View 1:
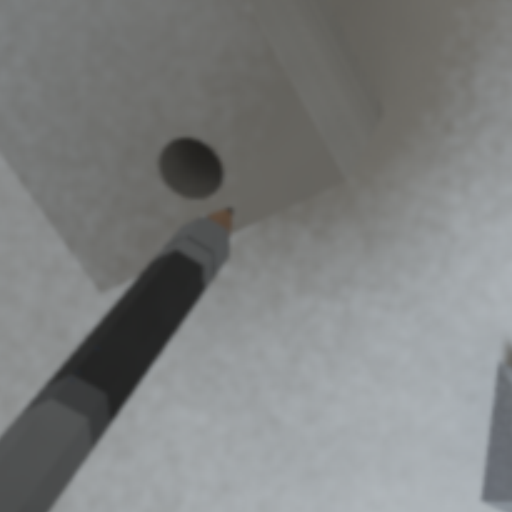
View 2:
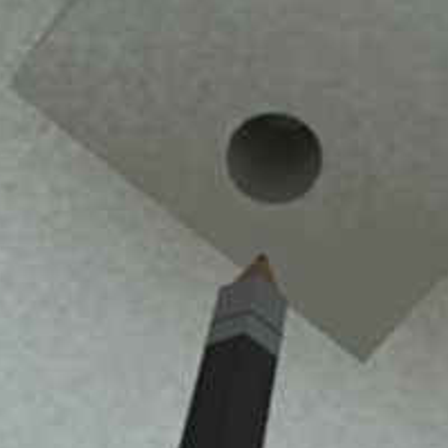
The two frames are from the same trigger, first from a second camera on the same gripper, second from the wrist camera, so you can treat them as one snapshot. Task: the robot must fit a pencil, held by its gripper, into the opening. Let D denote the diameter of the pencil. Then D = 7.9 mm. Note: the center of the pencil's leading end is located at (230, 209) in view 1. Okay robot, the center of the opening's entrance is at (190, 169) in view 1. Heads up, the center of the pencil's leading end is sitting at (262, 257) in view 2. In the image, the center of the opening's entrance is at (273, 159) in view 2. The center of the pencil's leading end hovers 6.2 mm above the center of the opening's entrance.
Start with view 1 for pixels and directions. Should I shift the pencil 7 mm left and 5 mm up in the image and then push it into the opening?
Yes. It's already straight, so go ahead.
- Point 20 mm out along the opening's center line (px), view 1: (152, 209)
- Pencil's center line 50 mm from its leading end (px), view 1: (126, 342)
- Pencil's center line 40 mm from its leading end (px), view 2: (226, 428)
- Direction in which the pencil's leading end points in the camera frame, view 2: [0.00, -0.26, 0.96]
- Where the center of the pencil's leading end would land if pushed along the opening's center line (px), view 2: (267, 236)
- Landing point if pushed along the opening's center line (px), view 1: (240, 197)
